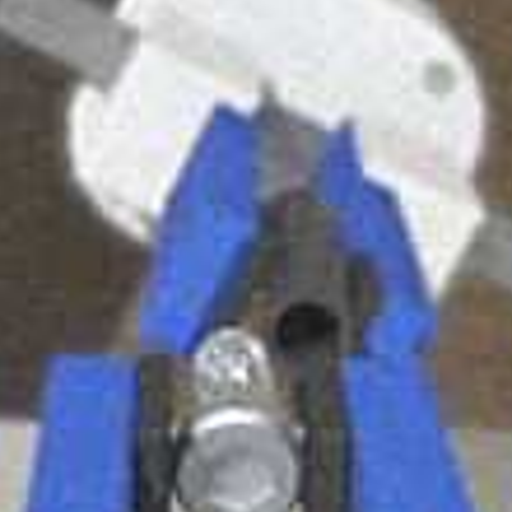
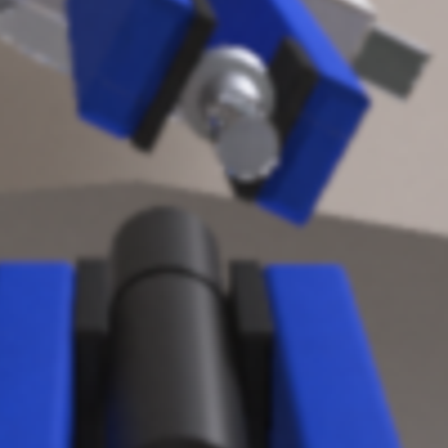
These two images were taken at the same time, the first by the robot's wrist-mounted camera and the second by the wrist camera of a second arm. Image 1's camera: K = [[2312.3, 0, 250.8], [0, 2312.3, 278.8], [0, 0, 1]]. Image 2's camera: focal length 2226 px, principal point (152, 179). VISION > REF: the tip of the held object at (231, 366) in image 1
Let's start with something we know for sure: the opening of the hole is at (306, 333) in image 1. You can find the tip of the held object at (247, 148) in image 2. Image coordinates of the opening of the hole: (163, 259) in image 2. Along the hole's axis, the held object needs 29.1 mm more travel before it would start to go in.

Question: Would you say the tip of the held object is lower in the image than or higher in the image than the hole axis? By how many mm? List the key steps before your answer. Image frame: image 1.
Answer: Tip at (231, 366), hole at (306, 333)
Gap along the axis ≈ 29.1 mm
Pushed straight in, it lands at (234, 280)
Its miss has a component of 53.9 px toward the top of the picture
Scale that way ≈ 10.62 px/mm
Offset = 53.9 / 10.62 = 5.1 mm
Answer: Higher, 5.1 mm
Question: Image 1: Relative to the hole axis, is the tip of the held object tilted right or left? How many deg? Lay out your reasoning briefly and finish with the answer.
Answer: Tip at (231, 366)
20 mm back along its center line: (237, 453)
If it were straight, that would be at (228, 442)
The difference has a component of 8.4 px right
At about 14.2 px/mm, that's 8.4 / 14.2 = 0.6 mm
Its back end leans asin(0.6 / 20) = 2° that way, so its tip points left
Answer: Left, 2°
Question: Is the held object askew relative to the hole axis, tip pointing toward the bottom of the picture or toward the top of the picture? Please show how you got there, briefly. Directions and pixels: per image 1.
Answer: Tip at (231, 366)
20 mm back along its center line: (237, 453)
If it were straight, that would be at (228, 442)
The difference has a component of 10.7 px toward the bottom of the picture
At about 13.57 px/mm, that's 10.7 / 13.57 = 0.8 mm
Its back end leans asin(0.8 / 20) = 2° that way, so its tip points toward the top of the picture
Answer: Up
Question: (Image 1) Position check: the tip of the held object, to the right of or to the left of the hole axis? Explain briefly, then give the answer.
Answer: Tip at (231, 366), hole at (306, 333)
Gap along the axis ≈ 29.1 mm
Pushed straight in, it lands at (234, 280)
Its miss has a component of 72.2 px left
Scale that way ≈ 10.96 px/mm
Offset = 72.2 / 10.96 = 6.6 mm
Answer: Left
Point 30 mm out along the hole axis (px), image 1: (315, 431)
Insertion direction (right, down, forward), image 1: [0.00, -0.23, 0.97]
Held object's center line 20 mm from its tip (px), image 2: (227, 101)
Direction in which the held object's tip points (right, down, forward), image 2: [0.06, 0.25, -0.97]
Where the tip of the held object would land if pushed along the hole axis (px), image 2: (268, 242)
